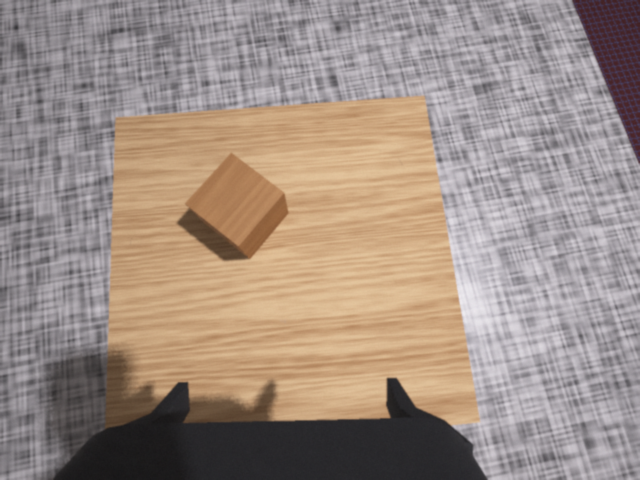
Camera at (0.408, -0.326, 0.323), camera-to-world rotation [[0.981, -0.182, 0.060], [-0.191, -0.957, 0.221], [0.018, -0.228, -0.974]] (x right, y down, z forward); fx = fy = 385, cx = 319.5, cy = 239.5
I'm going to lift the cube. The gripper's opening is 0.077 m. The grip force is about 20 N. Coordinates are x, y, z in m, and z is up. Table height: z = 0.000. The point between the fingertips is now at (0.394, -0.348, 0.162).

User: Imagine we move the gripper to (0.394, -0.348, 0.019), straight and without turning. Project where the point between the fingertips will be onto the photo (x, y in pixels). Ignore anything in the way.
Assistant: (300, 363)

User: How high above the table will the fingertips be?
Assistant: 0.019 m

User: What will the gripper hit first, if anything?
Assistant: Nothing

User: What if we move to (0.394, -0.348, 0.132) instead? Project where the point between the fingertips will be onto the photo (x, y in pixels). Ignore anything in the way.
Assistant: (292, 383)

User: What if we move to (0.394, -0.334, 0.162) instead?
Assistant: (282, 356)

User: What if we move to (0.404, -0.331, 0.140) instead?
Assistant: (306, 342)

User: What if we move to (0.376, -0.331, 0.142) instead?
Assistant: (246, 355)

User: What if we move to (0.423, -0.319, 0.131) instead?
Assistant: (340, 309)

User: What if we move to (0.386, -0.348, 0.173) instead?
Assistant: (266, 403)

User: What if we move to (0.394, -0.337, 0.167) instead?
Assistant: (282, 365)
